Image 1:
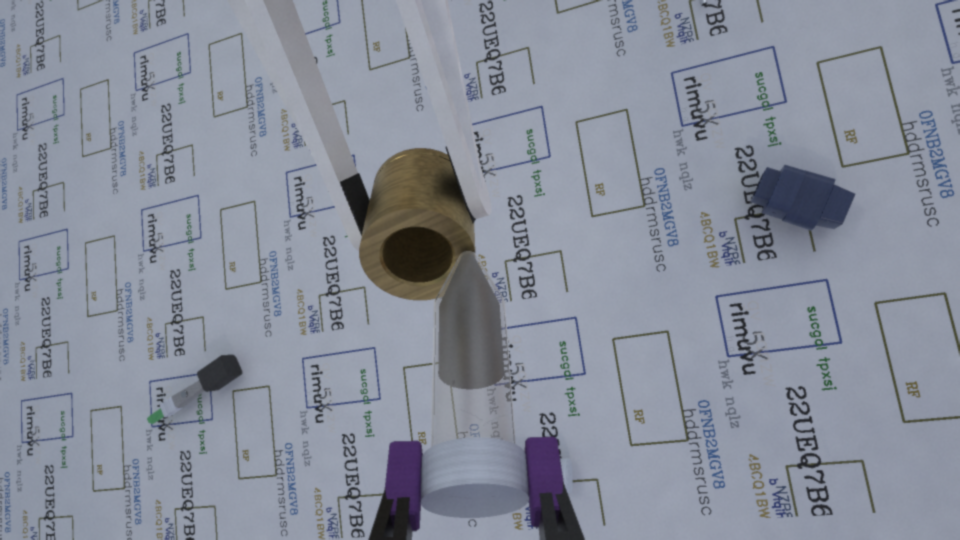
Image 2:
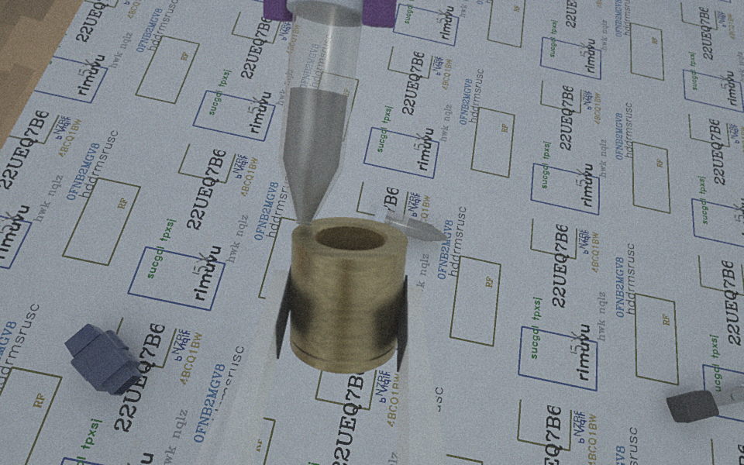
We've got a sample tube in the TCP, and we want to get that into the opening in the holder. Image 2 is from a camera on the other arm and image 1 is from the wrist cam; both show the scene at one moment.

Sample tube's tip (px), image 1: (468, 256)
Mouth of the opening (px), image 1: (417, 257)
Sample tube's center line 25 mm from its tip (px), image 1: (470, 335)
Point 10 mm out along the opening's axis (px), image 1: (415, 281)
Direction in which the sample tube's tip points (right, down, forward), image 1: [-0.03, -0.78, 0.63]
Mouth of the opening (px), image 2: (350, 235)
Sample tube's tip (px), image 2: (303, 223)
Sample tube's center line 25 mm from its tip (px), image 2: (314, 132)
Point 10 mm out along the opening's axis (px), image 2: (352, 200)
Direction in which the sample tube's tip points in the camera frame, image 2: [-0.14, 0.98, 0.16]
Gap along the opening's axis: 1.1 mm
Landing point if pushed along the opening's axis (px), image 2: (303, 227)
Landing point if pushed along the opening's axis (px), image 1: (468, 253)
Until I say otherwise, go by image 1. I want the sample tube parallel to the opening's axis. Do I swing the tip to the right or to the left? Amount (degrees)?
1.1° right
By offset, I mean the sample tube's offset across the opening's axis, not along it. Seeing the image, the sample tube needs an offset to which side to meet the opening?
The left
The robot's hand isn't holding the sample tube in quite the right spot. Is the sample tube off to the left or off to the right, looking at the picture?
It's off to the right.
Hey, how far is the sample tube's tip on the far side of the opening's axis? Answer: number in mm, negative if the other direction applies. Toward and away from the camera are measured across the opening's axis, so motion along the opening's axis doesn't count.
-1.9
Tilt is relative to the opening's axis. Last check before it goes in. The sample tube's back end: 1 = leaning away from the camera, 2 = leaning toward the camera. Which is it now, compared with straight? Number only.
1
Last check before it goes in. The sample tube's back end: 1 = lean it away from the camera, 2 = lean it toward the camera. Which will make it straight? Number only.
2
